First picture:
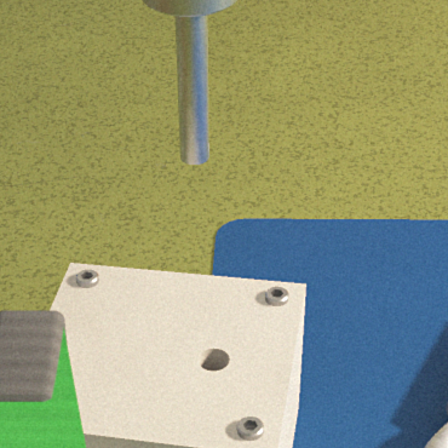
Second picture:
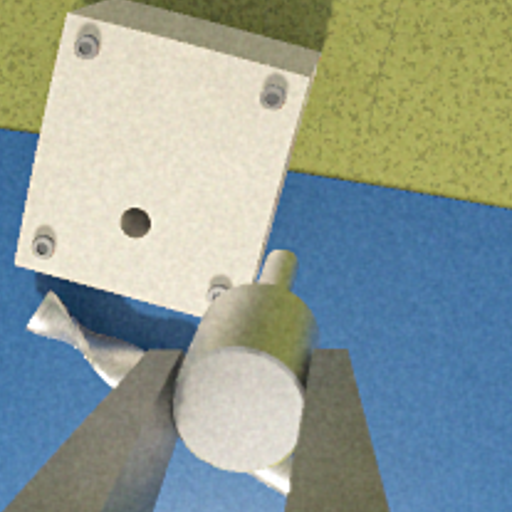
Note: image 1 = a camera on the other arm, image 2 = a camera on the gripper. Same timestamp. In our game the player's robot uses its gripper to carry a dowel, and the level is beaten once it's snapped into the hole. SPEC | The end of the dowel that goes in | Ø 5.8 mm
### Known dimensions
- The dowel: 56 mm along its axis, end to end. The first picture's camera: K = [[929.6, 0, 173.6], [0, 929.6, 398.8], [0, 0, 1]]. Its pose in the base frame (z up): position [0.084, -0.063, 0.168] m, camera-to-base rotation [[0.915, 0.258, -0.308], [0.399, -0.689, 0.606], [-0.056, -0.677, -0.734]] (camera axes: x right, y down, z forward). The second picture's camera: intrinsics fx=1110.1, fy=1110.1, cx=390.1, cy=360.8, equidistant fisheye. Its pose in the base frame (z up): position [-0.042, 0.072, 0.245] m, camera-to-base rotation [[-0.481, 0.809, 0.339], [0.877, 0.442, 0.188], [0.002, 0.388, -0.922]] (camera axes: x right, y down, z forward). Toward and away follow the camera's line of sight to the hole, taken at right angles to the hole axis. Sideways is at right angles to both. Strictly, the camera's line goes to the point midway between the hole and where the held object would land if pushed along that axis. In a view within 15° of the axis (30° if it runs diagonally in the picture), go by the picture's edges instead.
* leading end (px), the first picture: (194, 156)
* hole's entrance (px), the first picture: (213, 359)
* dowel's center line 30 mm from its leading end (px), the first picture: (191, 8)
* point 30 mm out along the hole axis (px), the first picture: (209, 236)
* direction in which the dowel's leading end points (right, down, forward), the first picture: [0.04, 0.67, 0.74]
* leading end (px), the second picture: (282, 265)
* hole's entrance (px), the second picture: (135, 223)
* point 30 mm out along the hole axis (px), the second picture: (98, 271)
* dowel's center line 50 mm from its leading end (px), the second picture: (244, 391)
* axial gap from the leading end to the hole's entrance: 26.1 mm
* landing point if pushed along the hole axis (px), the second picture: (294, 223)
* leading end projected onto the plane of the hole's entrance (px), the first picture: (199, 259)
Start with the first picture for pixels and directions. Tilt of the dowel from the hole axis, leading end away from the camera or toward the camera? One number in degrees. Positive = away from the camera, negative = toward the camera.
0
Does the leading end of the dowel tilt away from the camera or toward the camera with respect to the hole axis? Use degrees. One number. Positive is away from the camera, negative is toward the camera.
0
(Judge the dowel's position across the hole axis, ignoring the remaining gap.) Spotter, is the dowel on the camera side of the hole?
No
